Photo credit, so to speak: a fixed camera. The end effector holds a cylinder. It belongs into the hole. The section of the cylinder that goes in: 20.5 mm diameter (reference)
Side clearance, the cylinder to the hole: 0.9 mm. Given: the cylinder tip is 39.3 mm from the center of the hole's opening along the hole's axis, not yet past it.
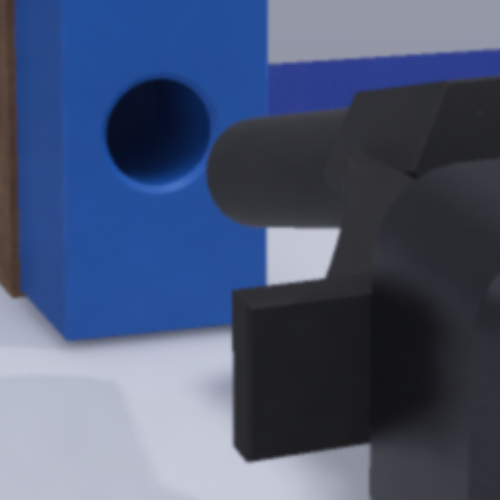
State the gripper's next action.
Swing the cylinder's tail end 3° to the left and 13° toward the bottom of the picture, pivoting on its tip. Move the cylinder 6.4 mm to the left. Then push it straight in.
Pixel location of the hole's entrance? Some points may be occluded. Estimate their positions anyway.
(160, 133)
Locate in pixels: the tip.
(253, 172)
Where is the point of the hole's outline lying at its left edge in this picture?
(107, 137)
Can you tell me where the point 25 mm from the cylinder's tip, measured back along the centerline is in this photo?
(305, 170)
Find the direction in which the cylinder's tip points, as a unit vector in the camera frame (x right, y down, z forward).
[-0.42, 0.04, 0.91]
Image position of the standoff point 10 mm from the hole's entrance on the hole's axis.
(175, 143)
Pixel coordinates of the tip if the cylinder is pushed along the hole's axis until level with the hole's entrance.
(191, 133)
